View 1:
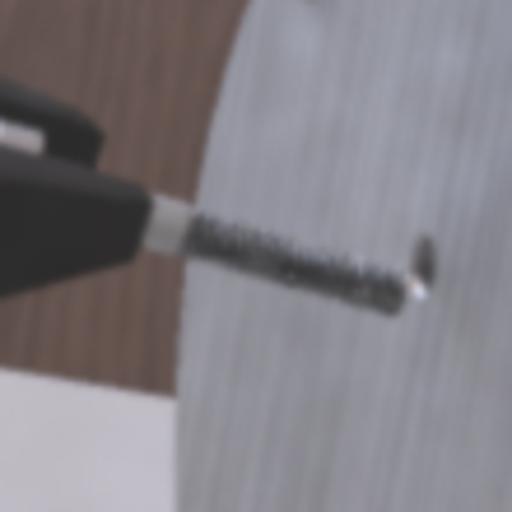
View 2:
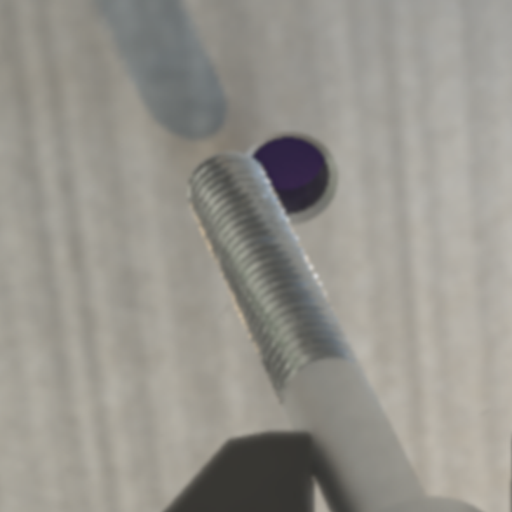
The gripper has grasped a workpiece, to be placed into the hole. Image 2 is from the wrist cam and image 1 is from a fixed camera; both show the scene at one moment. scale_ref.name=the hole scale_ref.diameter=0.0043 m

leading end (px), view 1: (401, 295)
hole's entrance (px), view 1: (422, 264)
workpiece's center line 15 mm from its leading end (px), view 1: (214, 240)
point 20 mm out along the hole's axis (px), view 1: (173, 260)
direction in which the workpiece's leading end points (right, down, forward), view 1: [0.92, 0.31, 0.24]
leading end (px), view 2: (224, 184)
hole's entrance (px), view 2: (288, 178)
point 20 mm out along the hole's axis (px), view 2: (308, 353)
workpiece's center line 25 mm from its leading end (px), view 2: (374, 496)
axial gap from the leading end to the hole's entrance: 3 mm
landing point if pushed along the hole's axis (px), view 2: (223, 164)
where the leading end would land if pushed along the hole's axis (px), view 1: (434, 295)
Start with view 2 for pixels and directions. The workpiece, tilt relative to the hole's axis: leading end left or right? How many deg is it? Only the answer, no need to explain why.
left, 12.3°
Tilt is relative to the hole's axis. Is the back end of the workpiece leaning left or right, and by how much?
Right, 12.3°
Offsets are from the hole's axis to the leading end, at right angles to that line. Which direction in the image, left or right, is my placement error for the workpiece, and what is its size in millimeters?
Left, 3 mm
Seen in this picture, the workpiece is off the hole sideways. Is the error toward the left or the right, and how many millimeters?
Toward the left, 3 mm
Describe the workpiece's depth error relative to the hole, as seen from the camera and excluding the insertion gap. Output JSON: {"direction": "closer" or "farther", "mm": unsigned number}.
{"direction": "closer", "mm": 1}
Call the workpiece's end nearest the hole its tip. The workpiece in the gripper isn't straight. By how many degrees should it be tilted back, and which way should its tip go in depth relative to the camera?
10.8°, tip away from the camera
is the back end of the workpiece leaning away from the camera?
yes
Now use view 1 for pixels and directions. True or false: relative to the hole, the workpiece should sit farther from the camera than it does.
True
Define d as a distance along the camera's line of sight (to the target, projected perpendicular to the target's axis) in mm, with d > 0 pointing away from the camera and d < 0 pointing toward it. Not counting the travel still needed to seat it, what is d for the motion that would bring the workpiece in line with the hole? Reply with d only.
2
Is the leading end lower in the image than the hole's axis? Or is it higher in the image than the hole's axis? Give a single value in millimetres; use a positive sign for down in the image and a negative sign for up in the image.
2
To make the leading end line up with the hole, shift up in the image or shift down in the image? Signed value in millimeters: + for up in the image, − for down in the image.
2
